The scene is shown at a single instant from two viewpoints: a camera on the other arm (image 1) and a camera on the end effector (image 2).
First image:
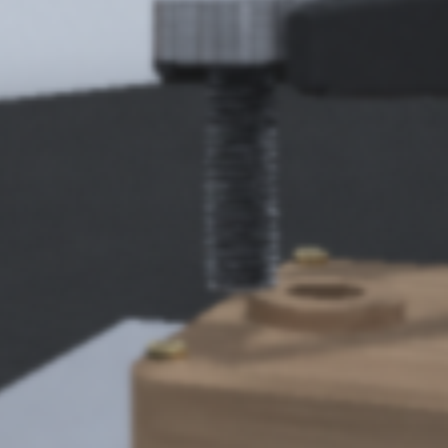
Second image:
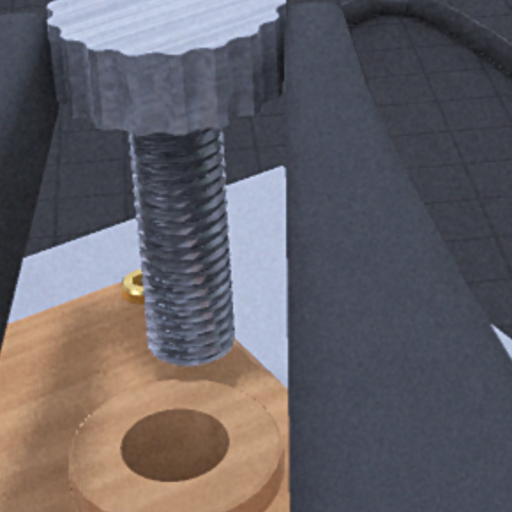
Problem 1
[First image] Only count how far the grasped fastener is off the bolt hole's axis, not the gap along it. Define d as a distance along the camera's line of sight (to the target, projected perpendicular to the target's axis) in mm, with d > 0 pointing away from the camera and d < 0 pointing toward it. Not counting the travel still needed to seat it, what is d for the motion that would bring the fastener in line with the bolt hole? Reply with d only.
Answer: 8

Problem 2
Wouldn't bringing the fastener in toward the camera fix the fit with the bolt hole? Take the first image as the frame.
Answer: No

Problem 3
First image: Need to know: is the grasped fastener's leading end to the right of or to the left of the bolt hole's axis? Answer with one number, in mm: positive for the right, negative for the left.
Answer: -11

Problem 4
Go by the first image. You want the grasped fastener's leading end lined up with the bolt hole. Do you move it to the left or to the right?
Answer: right
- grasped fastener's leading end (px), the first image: (241, 286)
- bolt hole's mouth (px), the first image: (325, 291)
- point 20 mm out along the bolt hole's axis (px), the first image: (325, 154)
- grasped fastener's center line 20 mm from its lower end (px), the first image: (241, 146)
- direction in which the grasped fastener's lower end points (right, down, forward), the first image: [0.05, 0.99, 0.15]
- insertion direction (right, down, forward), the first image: [0.05, 0.99, 0.15]
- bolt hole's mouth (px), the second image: (175, 444)
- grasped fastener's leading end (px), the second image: (191, 342)
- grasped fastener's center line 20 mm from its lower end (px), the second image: (180, 186)
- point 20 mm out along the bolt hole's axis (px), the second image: (161, 281)
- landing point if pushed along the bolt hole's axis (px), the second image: (192, 358)
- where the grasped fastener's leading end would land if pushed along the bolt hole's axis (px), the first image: (241, 302)
